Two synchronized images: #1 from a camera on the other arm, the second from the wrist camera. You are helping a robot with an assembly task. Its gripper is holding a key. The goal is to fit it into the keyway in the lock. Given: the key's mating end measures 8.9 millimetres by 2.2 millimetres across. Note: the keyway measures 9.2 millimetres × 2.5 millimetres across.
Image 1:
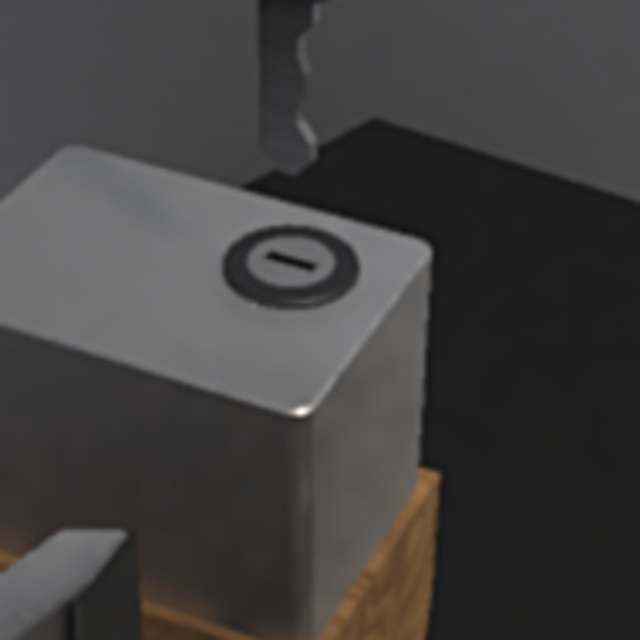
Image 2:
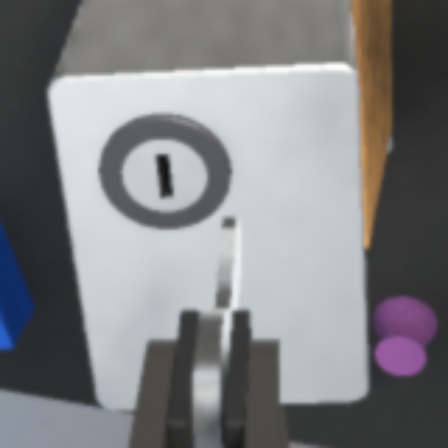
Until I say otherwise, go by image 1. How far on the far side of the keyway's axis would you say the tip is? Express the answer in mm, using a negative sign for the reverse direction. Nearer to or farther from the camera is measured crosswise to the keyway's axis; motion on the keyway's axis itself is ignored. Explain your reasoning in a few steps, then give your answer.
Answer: Image 1: tip at (289, 170), keyway at (291, 261)
Image 2: tip at (233, 228), keyway at (164, 175)
Let g be the gap along the axis, d the offset away from image 1's camera, and s the offset to the right in image 1
s ≈ 0.0 mm
In image 1 it looks 13.7 mm out along the axis: 0.83 g + 0.56 d = 13.7
In image 2 it looks 11.7 mm across the axis (right is positive): -0.76 d - 0.65 s = 11.7
Solving: g = 26.9 mm, d = -15.4 mm
Final answer: -15.4
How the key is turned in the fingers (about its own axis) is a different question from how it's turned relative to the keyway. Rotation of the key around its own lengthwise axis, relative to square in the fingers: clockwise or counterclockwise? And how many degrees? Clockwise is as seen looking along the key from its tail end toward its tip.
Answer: 3 degrees counterclockwise
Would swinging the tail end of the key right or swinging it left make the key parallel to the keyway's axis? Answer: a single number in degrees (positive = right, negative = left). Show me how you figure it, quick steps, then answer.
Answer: Tip at (289, 170)
20 mm back along its center line: (289, 46)
If it were straight, that would be at (288, 46)
The difference has a component of 1.0 px right
At about 6.97 px/mm, that's 1.0 / 6.97 = 0.1 mm
Its tail end leans asin(0.1 / 20) = 0° that way
Final answer: 0
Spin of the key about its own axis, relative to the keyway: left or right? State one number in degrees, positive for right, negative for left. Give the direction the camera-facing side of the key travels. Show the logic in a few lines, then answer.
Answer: Across its tip, its midline runs from (282, 167) to (297, 172)
Matched to the keyway, that would run from (282, 167) to (297, 172)
So it's rolled about 0°
Final answer: 0
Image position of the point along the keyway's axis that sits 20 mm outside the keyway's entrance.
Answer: (289, 157)
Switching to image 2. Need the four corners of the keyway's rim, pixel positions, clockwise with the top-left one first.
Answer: (154, 153), (169, 153), (174, 197), (160, 198)
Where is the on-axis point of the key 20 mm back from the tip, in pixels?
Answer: (224, 310)
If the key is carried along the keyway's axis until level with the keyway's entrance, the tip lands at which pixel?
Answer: (240, 139)
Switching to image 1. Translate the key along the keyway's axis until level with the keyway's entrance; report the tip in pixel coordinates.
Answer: (291, 315)
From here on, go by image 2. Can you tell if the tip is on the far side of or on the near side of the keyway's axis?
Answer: Near side
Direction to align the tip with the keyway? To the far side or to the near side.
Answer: Far side
